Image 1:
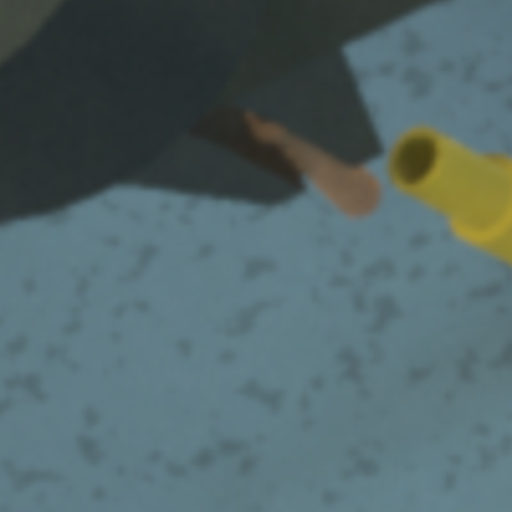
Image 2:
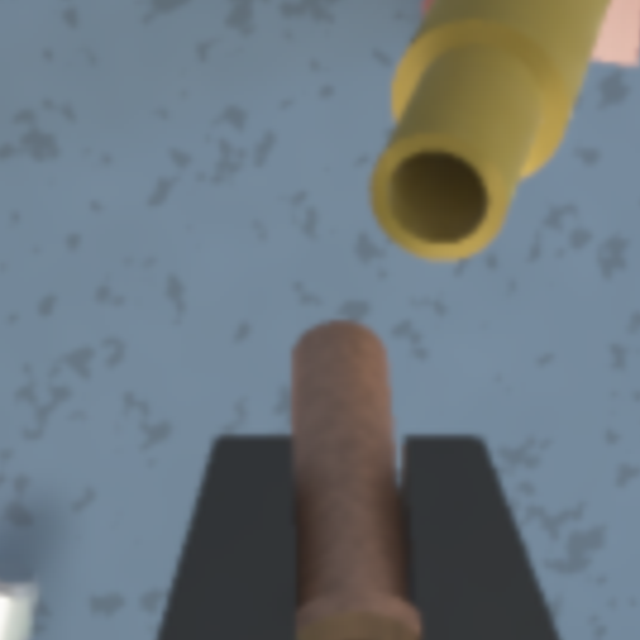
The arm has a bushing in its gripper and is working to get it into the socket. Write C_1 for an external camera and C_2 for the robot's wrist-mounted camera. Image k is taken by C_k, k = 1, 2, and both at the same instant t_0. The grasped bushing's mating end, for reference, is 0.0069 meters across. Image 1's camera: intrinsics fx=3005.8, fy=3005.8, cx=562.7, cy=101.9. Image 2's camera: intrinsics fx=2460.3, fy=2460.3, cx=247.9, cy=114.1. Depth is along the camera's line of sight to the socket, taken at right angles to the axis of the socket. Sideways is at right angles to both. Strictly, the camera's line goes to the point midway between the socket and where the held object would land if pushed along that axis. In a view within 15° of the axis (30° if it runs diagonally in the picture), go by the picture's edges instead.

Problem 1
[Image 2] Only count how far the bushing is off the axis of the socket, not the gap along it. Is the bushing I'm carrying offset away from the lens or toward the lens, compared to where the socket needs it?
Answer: It's offset away from the lens.

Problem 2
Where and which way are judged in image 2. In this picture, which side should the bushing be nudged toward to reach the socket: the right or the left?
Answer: It should be nudged toward the right.

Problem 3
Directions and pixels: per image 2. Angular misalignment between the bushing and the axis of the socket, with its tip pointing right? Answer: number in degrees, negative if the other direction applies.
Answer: -15

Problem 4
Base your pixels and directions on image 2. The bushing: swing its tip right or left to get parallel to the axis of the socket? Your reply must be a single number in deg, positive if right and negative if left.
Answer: 15

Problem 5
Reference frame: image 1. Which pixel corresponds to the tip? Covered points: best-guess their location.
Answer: [359, 195]

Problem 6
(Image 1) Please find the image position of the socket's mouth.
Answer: [415, 159]

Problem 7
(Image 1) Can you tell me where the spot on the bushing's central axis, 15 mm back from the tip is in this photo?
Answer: [320, 156]

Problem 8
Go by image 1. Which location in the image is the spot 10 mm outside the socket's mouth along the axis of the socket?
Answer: [375, 137]

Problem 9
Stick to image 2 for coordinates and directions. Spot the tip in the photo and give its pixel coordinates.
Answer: [339, 360]

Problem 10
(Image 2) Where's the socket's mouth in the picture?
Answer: [437, 197]

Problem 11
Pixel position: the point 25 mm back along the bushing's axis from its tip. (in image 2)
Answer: [352, 588]

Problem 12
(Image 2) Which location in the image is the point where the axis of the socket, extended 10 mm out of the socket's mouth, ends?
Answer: [411, 257]

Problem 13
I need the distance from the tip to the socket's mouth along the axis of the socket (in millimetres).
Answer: 11.5 mm

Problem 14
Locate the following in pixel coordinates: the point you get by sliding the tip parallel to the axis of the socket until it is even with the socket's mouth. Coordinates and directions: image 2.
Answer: [372, 288]

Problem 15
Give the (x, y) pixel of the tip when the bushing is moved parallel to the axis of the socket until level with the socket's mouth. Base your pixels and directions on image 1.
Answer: [406, 220]
